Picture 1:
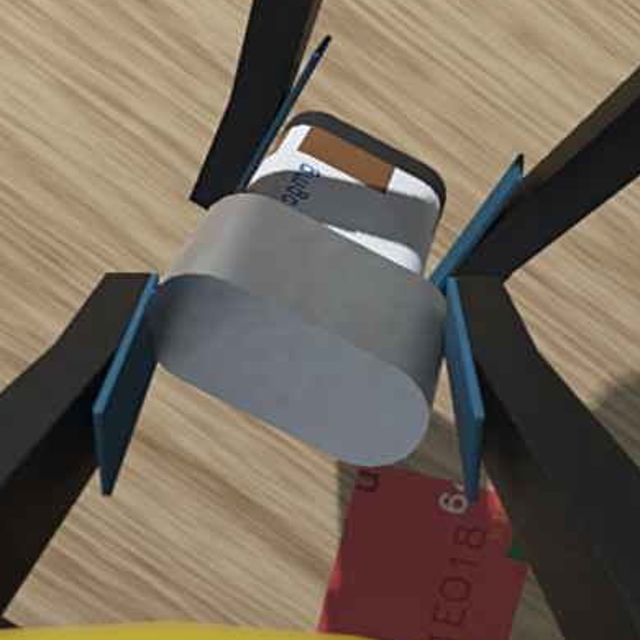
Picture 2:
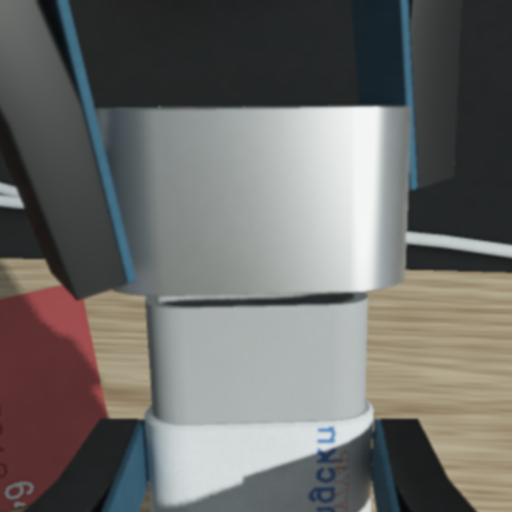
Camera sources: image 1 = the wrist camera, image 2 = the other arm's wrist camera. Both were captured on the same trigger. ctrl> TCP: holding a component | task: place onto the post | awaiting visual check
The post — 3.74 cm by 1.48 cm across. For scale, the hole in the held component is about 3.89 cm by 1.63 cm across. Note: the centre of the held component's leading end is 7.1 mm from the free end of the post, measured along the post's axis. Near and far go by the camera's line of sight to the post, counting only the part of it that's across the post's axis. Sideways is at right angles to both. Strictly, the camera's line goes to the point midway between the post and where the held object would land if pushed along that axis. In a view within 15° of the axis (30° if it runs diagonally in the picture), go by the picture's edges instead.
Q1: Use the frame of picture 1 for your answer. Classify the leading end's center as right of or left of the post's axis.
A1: Right

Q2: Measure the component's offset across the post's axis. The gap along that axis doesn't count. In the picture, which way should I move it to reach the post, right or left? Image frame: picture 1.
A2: left

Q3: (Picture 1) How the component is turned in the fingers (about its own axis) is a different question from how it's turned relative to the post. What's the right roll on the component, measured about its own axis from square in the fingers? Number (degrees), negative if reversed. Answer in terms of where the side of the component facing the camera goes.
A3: 24

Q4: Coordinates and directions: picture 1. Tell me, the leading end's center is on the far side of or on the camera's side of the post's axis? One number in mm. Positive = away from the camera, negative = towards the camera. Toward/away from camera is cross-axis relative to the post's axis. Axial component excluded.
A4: -20.7

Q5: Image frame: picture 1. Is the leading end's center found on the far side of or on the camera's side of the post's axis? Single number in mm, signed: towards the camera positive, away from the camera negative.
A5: 20.7
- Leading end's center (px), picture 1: (323, 283)
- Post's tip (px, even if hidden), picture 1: (282, 345)
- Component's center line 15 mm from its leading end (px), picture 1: (298, 338)
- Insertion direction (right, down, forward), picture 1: [0.22, -0.51, 0.83]
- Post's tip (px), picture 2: (257, 296)
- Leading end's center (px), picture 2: (256, 280)
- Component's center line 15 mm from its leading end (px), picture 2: (253, 171)
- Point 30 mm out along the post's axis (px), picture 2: (252, 107)
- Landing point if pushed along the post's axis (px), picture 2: (257, 328)
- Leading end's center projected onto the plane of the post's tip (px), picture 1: (333, 260)

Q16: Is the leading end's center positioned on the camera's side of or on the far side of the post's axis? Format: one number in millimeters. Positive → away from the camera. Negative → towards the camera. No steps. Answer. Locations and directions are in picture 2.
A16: -20.8

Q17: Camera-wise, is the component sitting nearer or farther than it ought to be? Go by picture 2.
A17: nearer
